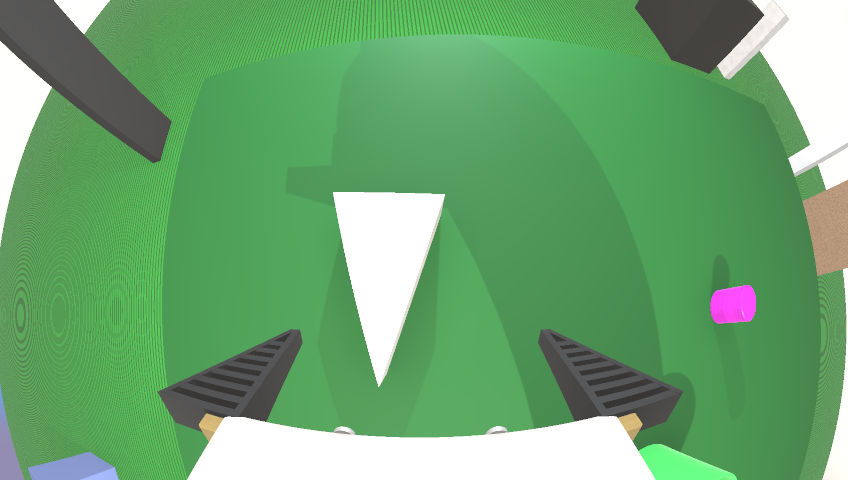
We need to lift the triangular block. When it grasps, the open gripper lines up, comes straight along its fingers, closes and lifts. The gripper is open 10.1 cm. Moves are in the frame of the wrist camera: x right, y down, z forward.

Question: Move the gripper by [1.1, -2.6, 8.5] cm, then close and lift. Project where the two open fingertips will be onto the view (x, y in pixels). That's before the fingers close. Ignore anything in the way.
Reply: [363, 262] and [511, 262]

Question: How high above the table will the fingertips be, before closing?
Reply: 3.1 cm

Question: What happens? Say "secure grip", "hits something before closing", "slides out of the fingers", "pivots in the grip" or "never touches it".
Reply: hits something before closing

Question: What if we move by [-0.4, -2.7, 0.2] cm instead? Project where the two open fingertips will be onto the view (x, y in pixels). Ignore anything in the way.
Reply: [290, 272] and [531, 272]

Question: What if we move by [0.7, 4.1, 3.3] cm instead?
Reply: [343, 388] and [524, 385]

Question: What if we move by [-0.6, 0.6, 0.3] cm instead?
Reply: [292, 345] and [523, 347]

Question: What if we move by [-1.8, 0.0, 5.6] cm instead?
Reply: [309, 307] and [477, 309]

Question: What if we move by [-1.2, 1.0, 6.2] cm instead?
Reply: [321, 321] and [483, 323]

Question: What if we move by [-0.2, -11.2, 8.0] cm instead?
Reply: [345, 136] and [492, 137]

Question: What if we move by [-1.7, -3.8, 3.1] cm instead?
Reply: [291, 244] and [488, 245]

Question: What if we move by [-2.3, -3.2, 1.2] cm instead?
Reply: [264, 259] and [484, 261]
